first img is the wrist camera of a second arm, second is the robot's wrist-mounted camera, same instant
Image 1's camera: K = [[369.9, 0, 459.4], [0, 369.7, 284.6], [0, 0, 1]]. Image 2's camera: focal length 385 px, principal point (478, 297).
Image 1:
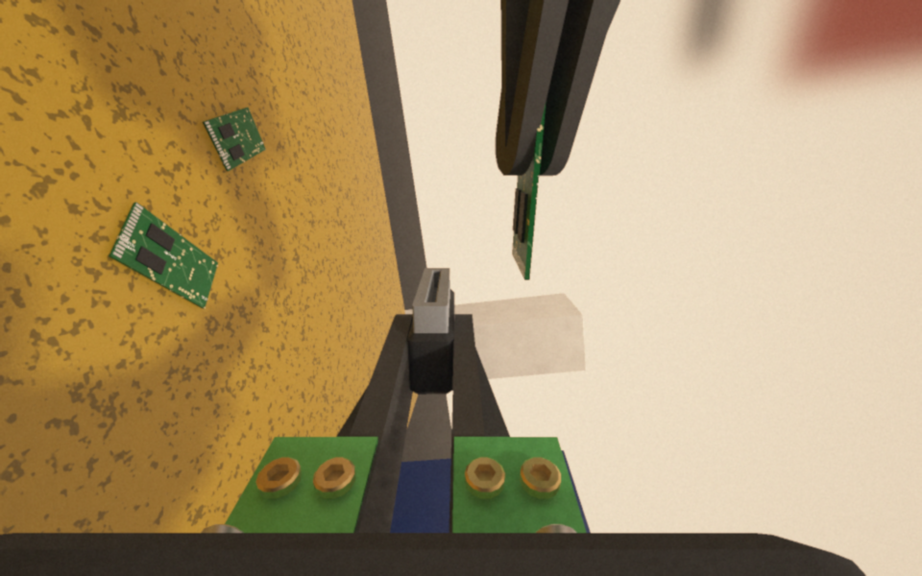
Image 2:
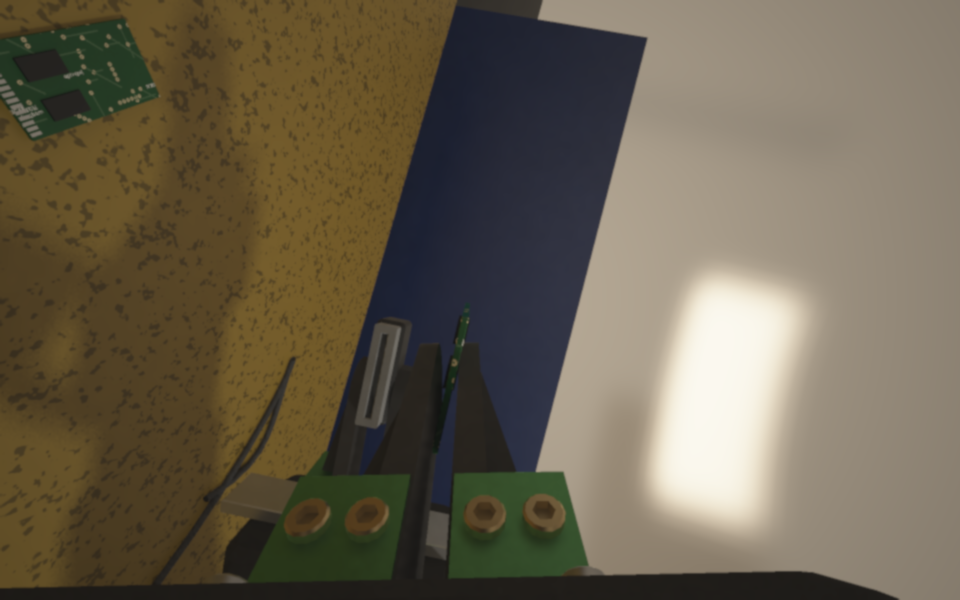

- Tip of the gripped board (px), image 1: (519, 266)
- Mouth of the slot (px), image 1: (434, 283)
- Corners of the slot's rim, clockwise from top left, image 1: (433, 270), (440, 270), (435, 301), (426, 301)
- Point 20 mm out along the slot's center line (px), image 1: (432, 213)
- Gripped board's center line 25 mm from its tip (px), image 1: (525, 188)
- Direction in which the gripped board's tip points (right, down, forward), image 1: [-0.02, 0.95, 0.32]
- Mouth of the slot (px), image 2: (376, 376)
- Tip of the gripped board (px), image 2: (458, 344)
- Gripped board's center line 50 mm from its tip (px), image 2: (451, 377)
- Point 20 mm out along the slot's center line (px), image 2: (359, 388)
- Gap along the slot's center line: 0.8 mm
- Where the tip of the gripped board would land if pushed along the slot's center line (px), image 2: (458, 343)
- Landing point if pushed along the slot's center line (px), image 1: (519, 268)
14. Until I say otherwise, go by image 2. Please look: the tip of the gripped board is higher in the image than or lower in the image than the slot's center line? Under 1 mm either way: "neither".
Higher
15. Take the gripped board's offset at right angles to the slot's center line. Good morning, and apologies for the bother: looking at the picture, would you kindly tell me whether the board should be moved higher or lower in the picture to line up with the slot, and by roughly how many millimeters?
Lower, by 12.0 mm
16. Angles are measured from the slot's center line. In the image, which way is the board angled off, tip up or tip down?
Tip up
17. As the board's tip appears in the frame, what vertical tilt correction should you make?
Tip tilted down
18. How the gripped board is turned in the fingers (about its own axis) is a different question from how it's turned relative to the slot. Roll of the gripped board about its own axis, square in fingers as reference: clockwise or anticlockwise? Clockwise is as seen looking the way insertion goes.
Clockwise
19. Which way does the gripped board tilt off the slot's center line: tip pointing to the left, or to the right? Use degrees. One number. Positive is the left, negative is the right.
1
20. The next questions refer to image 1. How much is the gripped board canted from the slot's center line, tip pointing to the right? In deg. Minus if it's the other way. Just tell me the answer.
-2
